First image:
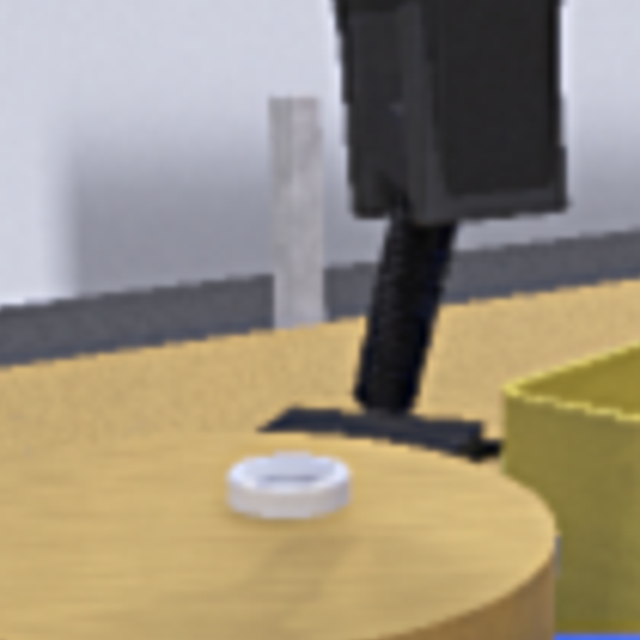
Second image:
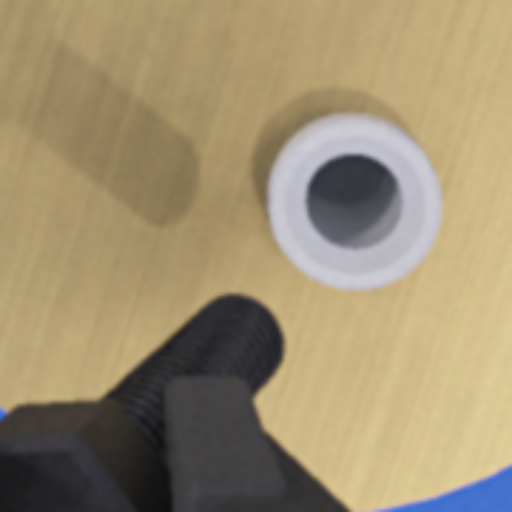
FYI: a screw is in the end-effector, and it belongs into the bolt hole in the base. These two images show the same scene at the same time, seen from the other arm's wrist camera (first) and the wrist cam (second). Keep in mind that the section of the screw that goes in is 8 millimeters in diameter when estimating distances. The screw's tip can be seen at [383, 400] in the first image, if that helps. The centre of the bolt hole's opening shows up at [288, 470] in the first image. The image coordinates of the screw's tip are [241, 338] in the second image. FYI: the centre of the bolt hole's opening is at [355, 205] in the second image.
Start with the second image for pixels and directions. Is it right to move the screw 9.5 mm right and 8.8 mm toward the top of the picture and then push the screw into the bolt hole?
Not yet. Swing the screw's back end 20° right and 5° toward the top of the picture, pivoting on its tip. Then make that move, and push it straight in.

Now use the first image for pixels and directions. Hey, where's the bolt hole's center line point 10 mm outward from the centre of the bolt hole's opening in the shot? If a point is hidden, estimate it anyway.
[286, 390]

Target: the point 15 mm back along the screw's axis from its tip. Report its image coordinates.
[409, 288]

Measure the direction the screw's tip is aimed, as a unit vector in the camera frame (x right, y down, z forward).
[-0.18, 0.86, 0.48]

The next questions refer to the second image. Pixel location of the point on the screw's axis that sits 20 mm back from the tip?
[142, 436]

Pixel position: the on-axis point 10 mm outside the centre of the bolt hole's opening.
[361, 231]

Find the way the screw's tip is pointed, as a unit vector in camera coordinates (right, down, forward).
[0.43, -0.11, 0.89]

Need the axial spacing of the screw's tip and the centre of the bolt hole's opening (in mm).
10.2

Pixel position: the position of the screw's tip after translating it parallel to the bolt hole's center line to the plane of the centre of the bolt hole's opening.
[242, 304]

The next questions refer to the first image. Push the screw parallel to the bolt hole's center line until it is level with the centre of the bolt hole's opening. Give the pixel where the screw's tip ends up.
[384, 484]

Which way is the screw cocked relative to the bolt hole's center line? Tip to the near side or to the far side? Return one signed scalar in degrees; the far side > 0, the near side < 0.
17

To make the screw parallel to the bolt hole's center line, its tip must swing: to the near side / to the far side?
Near side
